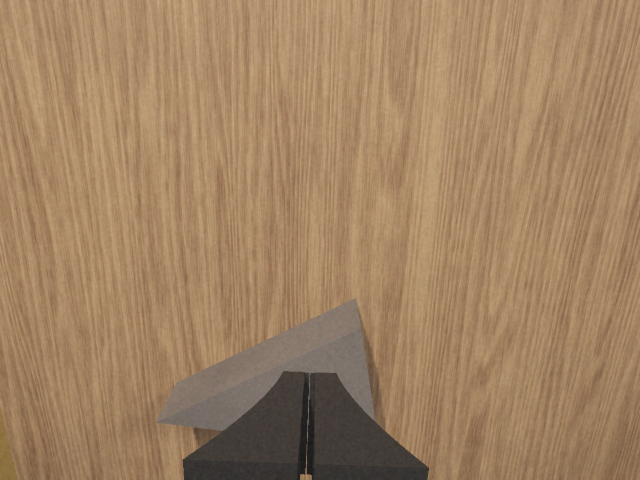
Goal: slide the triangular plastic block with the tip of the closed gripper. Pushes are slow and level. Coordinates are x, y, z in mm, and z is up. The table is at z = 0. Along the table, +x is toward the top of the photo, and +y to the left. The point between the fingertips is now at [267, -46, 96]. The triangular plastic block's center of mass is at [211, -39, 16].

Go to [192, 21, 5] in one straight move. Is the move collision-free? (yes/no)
no
